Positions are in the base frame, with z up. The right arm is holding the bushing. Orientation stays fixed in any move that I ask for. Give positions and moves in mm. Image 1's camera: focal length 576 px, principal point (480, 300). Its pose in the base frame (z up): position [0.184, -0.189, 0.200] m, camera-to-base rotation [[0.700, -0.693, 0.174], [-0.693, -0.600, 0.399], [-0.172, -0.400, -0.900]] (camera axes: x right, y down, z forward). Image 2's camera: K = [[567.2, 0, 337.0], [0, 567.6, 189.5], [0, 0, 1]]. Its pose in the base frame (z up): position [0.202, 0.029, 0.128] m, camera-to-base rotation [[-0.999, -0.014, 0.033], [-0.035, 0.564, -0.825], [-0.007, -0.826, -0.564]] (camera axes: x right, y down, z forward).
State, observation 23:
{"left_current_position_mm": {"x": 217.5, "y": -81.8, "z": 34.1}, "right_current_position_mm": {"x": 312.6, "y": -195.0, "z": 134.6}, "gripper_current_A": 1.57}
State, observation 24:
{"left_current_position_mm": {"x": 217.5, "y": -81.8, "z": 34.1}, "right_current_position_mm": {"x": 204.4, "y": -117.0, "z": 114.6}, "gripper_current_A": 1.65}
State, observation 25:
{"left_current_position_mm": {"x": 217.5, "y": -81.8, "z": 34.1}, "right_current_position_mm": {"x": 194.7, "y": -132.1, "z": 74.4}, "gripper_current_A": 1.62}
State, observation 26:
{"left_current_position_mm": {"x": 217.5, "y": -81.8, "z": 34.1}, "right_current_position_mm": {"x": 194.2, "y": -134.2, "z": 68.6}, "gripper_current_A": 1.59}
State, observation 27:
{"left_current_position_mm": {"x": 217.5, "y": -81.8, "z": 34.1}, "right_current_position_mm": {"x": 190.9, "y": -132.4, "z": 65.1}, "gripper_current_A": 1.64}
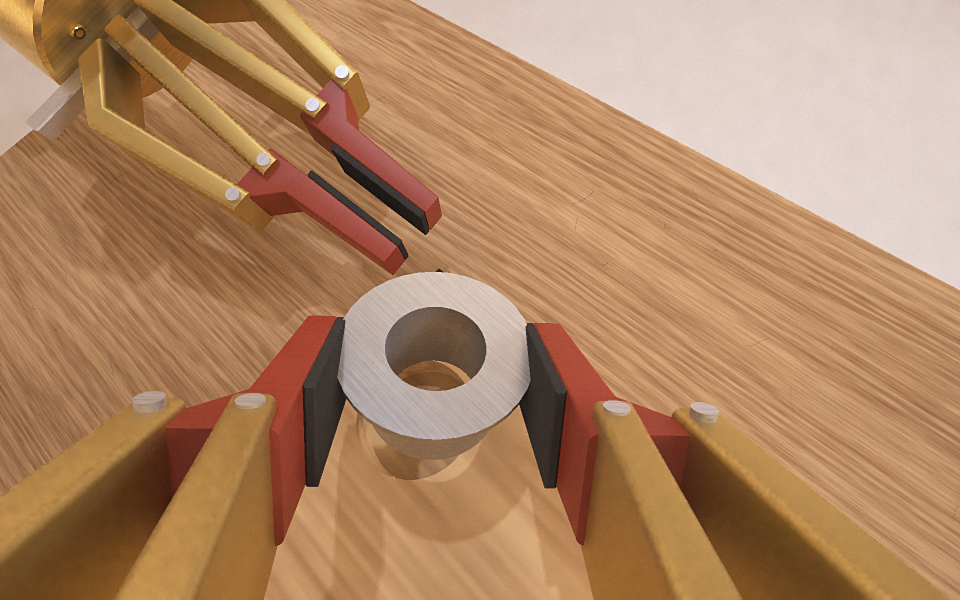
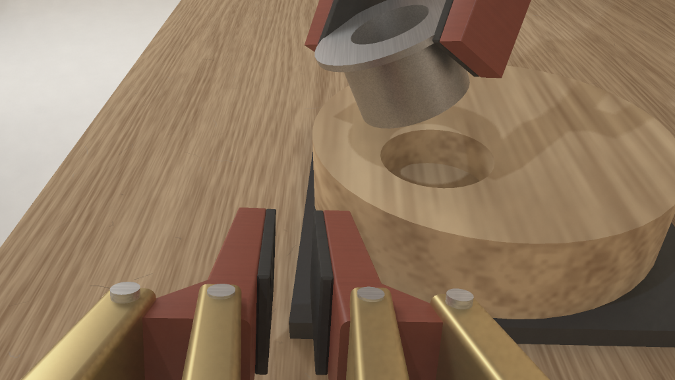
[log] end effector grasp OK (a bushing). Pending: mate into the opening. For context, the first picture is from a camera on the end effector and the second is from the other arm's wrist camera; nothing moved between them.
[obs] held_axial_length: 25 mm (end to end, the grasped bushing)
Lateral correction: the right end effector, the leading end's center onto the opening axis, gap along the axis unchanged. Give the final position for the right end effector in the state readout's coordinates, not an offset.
{"x": 183.0, "y": -125.8, "z": 65.1}
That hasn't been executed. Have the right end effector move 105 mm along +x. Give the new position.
{"x": 295.9, "y": -132.4, "z": 65.1}
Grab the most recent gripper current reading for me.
1.64 A
